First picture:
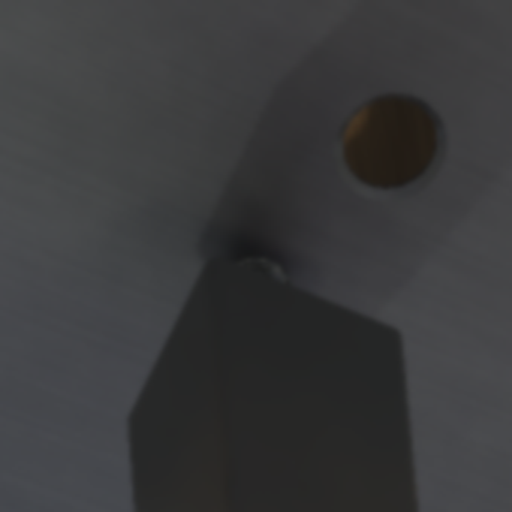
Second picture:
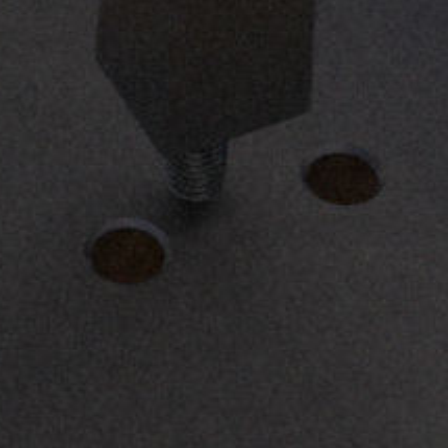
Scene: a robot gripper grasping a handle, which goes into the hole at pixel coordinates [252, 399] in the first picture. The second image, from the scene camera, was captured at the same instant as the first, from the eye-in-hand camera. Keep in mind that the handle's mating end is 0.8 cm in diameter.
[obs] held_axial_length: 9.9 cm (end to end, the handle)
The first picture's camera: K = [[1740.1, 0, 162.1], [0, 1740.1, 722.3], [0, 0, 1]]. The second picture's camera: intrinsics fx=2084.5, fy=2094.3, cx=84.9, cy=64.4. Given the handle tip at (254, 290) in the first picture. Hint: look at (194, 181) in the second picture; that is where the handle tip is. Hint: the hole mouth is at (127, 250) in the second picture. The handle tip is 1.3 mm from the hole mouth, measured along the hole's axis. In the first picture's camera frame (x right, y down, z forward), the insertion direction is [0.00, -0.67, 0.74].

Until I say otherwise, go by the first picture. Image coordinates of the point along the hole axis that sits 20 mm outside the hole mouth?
(260, 503)

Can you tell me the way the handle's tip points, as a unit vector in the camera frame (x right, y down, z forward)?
[0.00, -0.67, 0.74]

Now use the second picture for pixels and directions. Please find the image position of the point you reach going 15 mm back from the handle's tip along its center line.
(200, 99)

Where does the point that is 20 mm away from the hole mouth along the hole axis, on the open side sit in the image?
(131, 140)

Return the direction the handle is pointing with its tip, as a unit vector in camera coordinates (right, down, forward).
[-0.01, 0.72, 0.69]

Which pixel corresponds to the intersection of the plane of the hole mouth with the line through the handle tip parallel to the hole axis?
(194, 188)

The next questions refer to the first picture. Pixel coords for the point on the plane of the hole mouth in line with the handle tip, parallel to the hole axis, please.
(254, 284)

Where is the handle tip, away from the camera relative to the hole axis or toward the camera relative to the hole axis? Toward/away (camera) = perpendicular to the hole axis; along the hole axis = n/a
Toward

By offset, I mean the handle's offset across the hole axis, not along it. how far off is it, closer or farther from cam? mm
closer, 14.0 mm

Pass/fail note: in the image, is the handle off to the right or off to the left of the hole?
Off to the right

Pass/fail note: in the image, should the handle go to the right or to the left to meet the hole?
To the left
